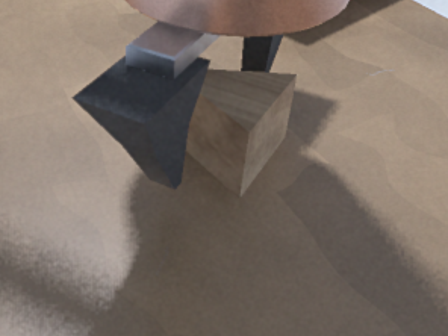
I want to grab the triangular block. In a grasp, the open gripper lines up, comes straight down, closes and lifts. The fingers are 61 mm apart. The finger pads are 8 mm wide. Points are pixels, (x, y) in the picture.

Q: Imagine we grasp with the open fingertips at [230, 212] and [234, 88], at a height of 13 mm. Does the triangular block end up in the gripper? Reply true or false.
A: true
